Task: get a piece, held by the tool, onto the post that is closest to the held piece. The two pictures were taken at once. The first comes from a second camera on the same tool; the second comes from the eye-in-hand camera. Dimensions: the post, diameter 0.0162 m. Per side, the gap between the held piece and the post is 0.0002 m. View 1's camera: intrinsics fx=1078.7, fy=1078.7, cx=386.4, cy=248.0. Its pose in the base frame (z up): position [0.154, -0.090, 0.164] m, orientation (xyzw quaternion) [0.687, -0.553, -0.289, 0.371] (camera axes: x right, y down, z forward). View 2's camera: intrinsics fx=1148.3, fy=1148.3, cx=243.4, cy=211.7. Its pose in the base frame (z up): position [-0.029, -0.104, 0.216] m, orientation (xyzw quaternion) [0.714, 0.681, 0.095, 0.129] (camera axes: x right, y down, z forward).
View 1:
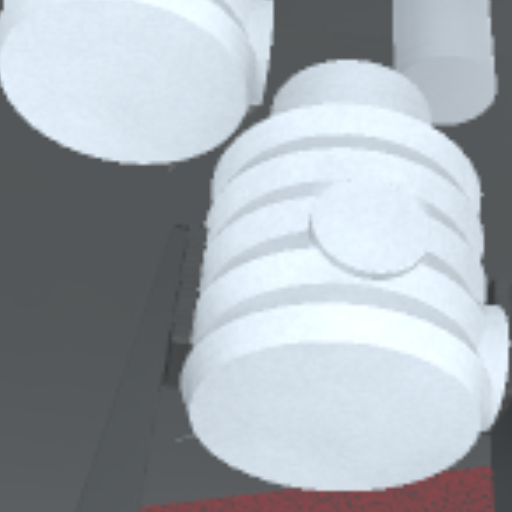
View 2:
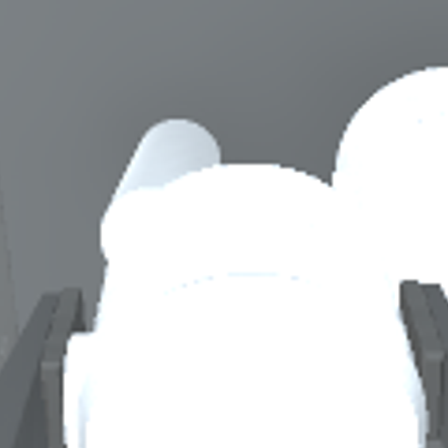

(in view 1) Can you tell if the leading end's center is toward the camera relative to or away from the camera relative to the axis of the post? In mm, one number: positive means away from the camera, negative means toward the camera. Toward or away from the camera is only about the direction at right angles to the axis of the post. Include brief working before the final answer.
View 1: leading end at x=351, y=120, post at x=445, y=91
View 2: leading end at x=245, y=243, post at x=151, y=237
Let g be the gap along the axis, d the offset away from view 1's camera, and s the offset to the right in view 1
s ≈ -14.9 mm
In view 1 it looks 3.4 mm out along the axis: 0.74 g + 0.67 d + 0.04 s = 3.4
In view 2 it looks -3.8 mm out along the axis: 0.35 g - 0.75 d + 0.56 s = -3.8
Solving: g = 7.7 mm, d = -2.5 mm
Final answer: -2.5
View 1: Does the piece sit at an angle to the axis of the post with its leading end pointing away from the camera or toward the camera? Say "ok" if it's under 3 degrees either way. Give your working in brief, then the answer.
If it were straight, the piece would be seen about 49° from end-on
It's seen about 44° from end-on
Its back end leans 49 - 44 = 5° toward the camera, so its leading end points away from the camera
Final answer: away
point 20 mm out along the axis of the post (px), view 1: x=451, y=192
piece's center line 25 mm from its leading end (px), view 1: x=344, y=245
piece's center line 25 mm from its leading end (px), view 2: x=248, y=324
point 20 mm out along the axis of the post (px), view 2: x=135, y=285
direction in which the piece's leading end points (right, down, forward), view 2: [-0.01, -0.40, 0.92]
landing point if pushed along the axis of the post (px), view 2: x=247, y=226
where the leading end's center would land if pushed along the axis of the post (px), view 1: x=351, y=83
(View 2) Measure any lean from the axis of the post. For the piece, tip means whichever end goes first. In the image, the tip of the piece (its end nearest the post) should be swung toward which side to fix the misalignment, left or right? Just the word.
right
